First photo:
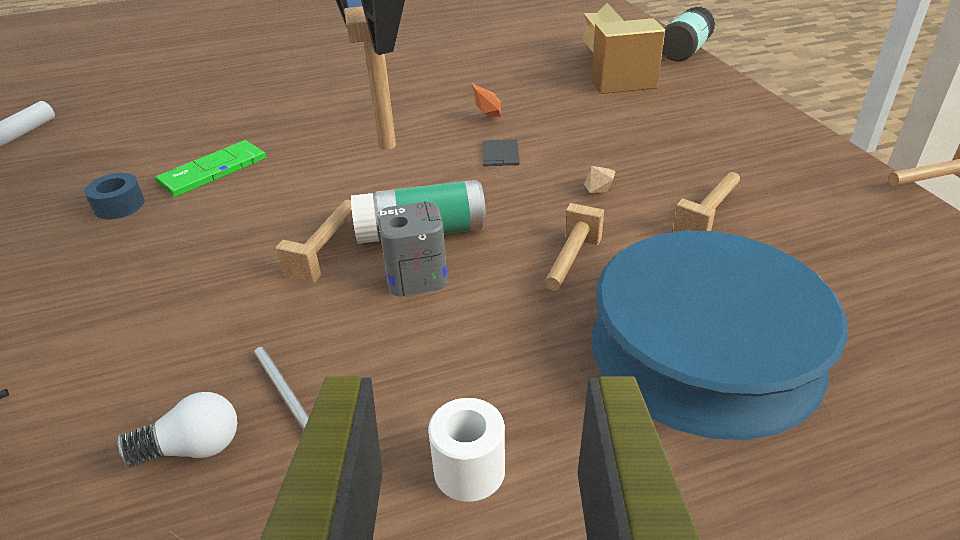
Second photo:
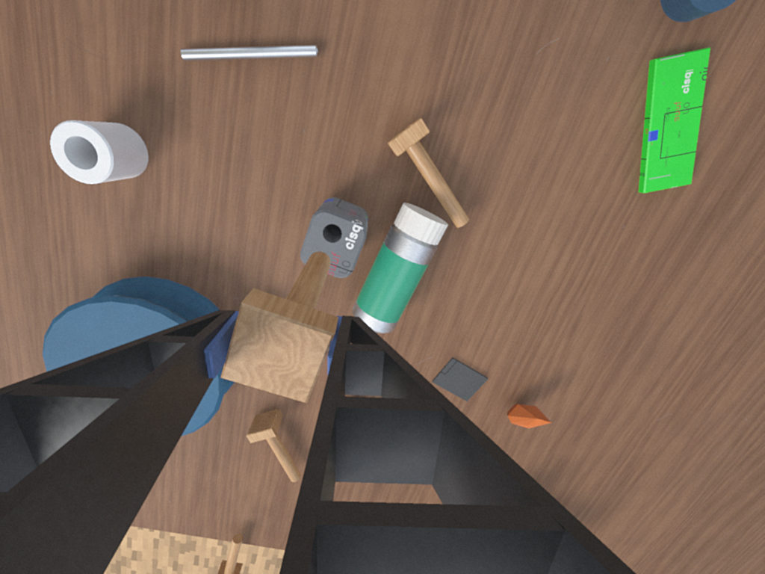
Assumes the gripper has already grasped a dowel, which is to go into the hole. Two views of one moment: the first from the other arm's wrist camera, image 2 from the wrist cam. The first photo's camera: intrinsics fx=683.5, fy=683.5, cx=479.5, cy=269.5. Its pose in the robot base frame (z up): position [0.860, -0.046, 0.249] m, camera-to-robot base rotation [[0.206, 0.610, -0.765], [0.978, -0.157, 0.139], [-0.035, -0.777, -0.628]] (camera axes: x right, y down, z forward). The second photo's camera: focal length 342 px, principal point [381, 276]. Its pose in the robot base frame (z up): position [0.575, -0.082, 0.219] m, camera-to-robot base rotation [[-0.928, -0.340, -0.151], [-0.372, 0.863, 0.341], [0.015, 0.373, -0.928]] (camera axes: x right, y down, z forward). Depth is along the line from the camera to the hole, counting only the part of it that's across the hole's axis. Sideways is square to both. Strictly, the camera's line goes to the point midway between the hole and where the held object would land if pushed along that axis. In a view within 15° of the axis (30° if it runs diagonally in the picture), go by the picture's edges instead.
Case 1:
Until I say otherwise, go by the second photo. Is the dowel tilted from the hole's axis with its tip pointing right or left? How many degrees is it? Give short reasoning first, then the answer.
Tip at [319, 262]
50 mm back along its center line: [286, 333]
If it were straight, that would be at [286, 333]
The difference has a component of 0.0 px right
At about 4.37 px/mm, that's 0.0 / 4.37 = 0.0 mm
Its back end leans asin(0.0 / 50) = 0° that way
Answer: 0 deg
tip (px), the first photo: [387, 145]
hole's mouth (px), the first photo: [398, 222]
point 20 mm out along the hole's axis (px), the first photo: [393, 187]
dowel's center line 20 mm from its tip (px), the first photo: [381, 104]
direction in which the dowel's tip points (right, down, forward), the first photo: [0.03, 0.78, 0.63]
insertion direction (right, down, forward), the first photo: [0.04, 0.78, 0.63]
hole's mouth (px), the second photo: [332, 233]
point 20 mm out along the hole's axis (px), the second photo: [326, 245]
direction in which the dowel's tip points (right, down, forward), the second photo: [-0.01, -0.37, 0.93]
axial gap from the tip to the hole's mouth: 42.5 mm
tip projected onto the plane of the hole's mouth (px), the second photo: [333, 232]
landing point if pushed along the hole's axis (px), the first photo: [397, 221]
